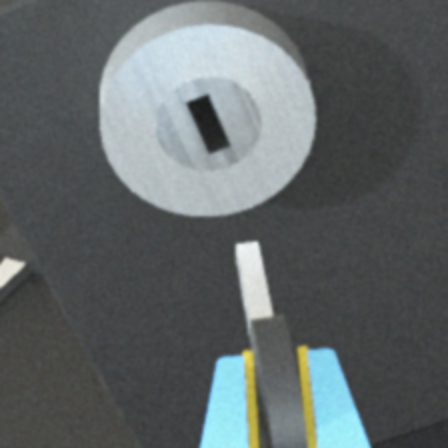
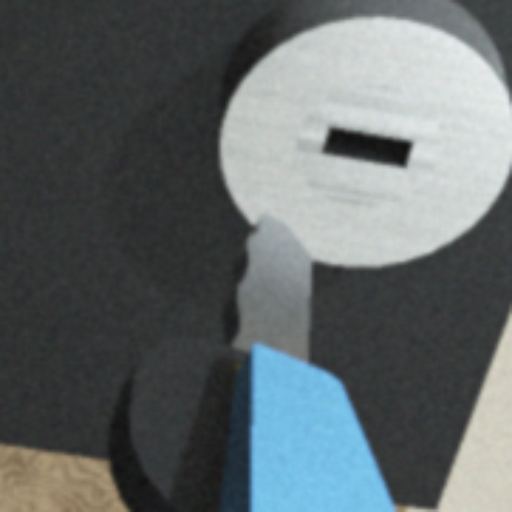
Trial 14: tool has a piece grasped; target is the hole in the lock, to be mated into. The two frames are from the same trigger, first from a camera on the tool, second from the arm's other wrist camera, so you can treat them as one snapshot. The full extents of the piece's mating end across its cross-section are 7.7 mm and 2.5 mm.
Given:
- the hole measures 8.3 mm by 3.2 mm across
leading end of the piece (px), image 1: (246, 253)
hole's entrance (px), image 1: (208, 124)
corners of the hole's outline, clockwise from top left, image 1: (185, 102), (208, 93), (231, 146), (208, 154)
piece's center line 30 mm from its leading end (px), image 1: (279, 417)
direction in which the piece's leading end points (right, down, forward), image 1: [-0.13, -0.62, 0.78]
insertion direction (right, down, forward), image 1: [-0.09, -0.57, 0.82]
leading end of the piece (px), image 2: (267, 228)
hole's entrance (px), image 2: (367, 147)
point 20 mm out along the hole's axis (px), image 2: (383, 275)
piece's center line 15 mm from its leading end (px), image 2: (260, 334)
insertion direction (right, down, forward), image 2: [-0.02, -0.61, 0.79]
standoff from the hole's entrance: 16.0 mm
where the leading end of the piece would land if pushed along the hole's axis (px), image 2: (261, 128)
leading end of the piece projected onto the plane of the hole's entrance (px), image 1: (236, 187)

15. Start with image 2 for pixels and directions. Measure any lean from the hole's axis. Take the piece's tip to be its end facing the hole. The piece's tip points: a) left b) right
b

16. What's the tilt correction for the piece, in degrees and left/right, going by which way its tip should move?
4° left

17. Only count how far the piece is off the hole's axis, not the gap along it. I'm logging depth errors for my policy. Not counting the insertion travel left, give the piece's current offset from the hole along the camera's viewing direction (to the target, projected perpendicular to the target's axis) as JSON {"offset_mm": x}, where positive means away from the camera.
{"offset_mm": -3.2}

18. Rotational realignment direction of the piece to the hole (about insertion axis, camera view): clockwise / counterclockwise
counterclockwise

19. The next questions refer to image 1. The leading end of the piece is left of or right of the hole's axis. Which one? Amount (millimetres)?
right, 2.5 mm

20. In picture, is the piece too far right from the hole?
Yes
